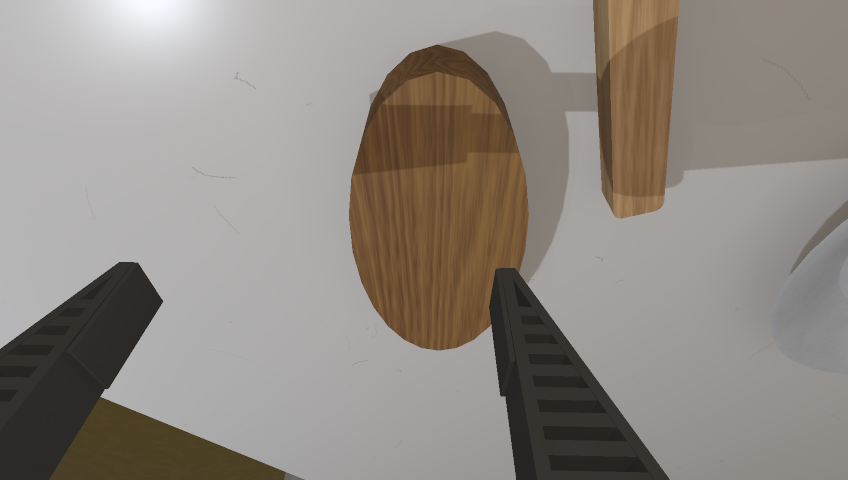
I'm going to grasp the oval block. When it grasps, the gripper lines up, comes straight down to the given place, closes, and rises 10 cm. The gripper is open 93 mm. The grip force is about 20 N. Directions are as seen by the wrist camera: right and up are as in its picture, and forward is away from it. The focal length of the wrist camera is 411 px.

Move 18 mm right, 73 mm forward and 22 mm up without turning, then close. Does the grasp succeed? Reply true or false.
false

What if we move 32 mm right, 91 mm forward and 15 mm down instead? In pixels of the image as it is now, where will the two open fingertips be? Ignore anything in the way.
(338, 292) and (526, 295)
